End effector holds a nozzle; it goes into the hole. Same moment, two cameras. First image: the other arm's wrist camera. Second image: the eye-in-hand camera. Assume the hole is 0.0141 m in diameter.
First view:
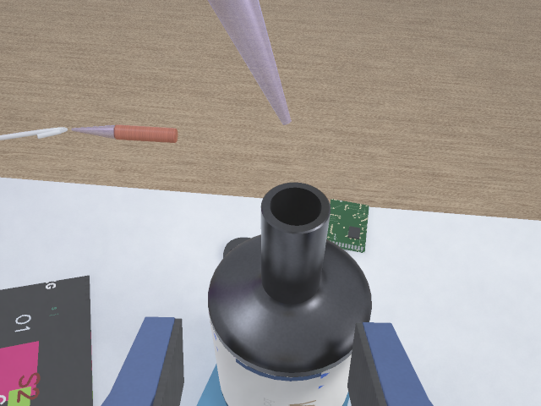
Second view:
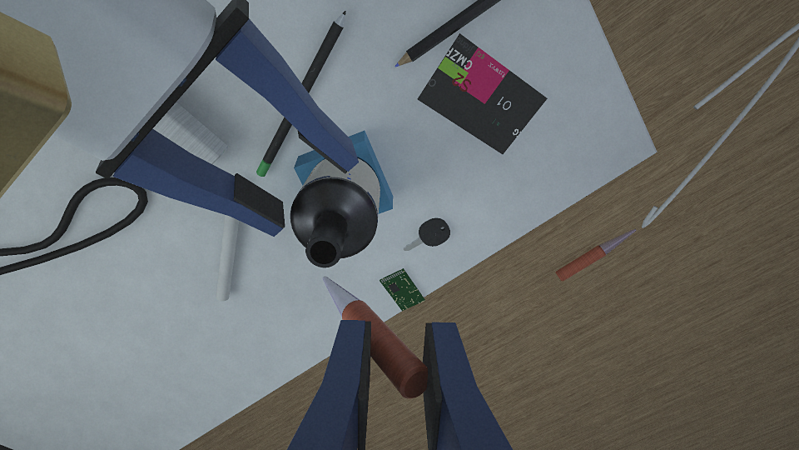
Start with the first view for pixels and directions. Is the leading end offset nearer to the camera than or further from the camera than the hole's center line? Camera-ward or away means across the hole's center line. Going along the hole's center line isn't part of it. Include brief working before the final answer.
The first view: leading end at x=286, y=122, hole at x=295, y=205
The second view: leading end at x=324, y=278, hole at x=323, y=252
Let g be the gap along the axis, d the offset away from the first view's camera, and s the offset to the right in the first view
s ≈ -3.4 mm
In the first view it looks 19.6 mm out along the axis: 0.68 g + 0.74 d + 0.01 s = 19.6
In the second view it looks 4.4 mm across the axis (right is positive): 0.85 d - 0.53 s = 4.4
Solving: g = 25.5 mm, d = 3.1 mm
Final answer: further
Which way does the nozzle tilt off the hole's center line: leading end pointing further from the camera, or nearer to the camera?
nearer
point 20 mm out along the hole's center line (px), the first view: x=299, y=150
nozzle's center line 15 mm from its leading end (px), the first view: x=262, y=64
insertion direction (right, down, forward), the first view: [-0.01, 0.68, 0.74]
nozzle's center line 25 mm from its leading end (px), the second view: x=345, y=302
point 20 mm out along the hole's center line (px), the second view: x=317, y=271
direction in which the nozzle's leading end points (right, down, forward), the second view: [-0.51, -0.30, 0.81]
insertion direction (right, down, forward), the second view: [-0.02, -0.40, 0.92]
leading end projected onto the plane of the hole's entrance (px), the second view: x=331, y=253
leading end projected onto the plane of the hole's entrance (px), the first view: x=283, y=197
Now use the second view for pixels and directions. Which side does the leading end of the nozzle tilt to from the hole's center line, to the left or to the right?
left
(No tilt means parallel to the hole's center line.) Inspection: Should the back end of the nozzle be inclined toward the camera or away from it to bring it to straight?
The back end should be inclined 13° away from the camera.
